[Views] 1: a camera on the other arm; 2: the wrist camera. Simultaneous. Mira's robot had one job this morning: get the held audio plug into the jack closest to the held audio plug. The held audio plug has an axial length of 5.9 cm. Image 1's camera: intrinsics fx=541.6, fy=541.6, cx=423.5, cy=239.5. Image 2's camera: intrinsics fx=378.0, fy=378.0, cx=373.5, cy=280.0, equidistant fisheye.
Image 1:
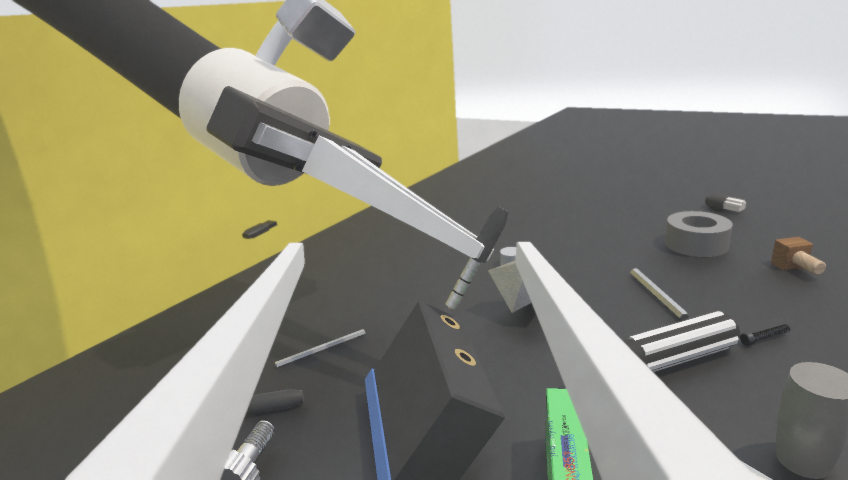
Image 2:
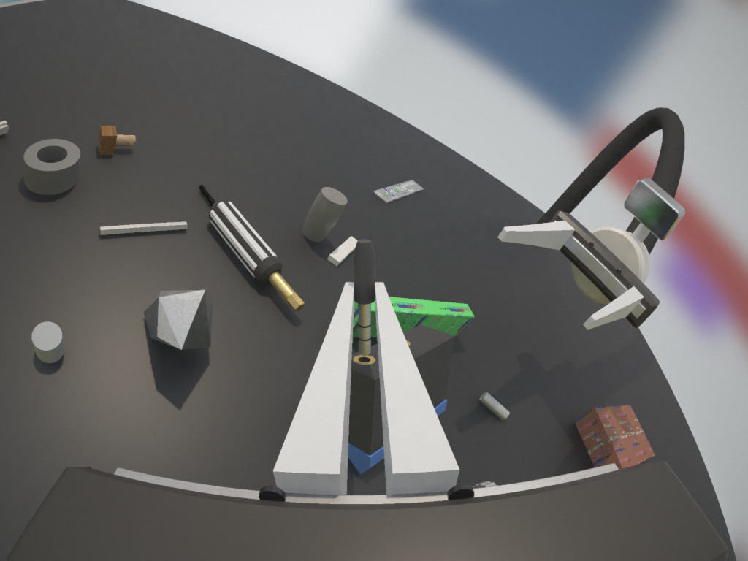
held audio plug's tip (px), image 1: (449, 307)
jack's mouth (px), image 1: (450, 321)
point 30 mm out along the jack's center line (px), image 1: (480, 275)
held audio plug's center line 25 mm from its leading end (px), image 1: (472, 266)
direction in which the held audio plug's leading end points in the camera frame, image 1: [-0.46, 0.88, 0.14]
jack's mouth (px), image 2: (364, 359)
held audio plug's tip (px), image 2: (365, 353)
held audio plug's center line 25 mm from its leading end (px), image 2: (364, 309)
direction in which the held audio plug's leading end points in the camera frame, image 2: [0.00, 0.94, 0.35]
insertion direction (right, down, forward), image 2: [-0.06, 0.97, 0.24]
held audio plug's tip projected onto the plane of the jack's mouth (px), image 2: (364, 363)
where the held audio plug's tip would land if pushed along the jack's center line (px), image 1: (444, 316)

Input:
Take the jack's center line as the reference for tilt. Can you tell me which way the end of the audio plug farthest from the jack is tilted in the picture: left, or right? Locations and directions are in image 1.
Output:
Left

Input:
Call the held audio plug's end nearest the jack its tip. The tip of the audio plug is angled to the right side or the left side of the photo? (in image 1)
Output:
It is angled to the right side.

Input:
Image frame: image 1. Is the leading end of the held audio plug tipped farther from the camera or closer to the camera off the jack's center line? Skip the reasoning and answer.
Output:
closer

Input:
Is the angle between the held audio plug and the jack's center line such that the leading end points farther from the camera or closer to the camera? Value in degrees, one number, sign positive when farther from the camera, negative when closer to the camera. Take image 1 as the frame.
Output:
-5

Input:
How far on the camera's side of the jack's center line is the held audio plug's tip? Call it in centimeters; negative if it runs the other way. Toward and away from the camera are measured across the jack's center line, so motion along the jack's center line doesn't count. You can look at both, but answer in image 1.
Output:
-0.16

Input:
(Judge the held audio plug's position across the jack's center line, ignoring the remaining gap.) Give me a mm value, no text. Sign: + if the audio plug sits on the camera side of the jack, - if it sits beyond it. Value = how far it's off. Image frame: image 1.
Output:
-1.6

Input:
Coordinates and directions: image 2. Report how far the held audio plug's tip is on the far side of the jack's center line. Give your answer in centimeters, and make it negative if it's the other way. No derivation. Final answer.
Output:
-0.44

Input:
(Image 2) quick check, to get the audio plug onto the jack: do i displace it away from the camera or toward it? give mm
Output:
away from the camera, 4.4 mm
